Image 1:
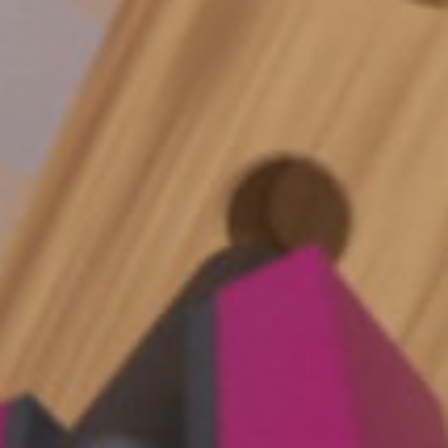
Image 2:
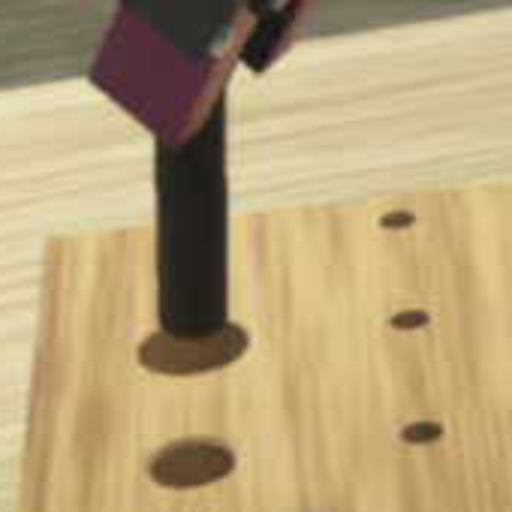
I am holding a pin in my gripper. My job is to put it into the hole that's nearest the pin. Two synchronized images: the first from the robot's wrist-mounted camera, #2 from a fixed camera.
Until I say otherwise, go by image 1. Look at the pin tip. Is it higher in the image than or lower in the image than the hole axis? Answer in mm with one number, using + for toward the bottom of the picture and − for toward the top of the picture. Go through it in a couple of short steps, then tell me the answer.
Tip at (247, 300), hole at (285, 224)
Gap along the axis ≈ 28.0 mm
Pushed straight in, it lands at (304, 267)
Its miss has a component of 42.5 px toward the bottom of the picture
Scale that way ≈ 8.58 px/mm
Offset = 42.5 / 8.58 = 5.0 mm
Answer: +5.0
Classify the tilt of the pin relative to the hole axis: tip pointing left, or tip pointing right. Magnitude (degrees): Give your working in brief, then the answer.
Tip at (247, 300)
30 mm back along its center line: (203, 375)
If it were straight, that would be at (161, 349)
The difference has a component of 41.0 px right
At about 11.66 px/mm, that's 41.0 / 11.66 = 3.5 mm
Its back end leans asin(3.5 / 30) = 7° that way, so its tip points left
Answer: left, 7°
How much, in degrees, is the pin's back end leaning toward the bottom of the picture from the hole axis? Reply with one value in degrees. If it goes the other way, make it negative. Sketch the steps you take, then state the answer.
Tip at (247, 300)
30 mm back along its center line: (203, 375)
If it were straight, that would be at (161, 349)
The difference has a component of 24.9 px toward the bottom of the picture
At about 12.01 px/mm, that's 24.9 / 12.01 = 2.1 mm
Its back end leans asin(2.1 / 30) = 4° that way, so its tip points toward the top of the picture
Answer: +4
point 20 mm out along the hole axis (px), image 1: (244, 242)
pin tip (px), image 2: (192, 327)
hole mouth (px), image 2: (192, 461)
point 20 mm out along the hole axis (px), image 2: (174, 361)
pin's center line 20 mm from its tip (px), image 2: (191, 221)
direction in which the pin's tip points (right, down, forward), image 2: [-0.04, 0.87, 0.50]
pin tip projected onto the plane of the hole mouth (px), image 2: (216, 468)
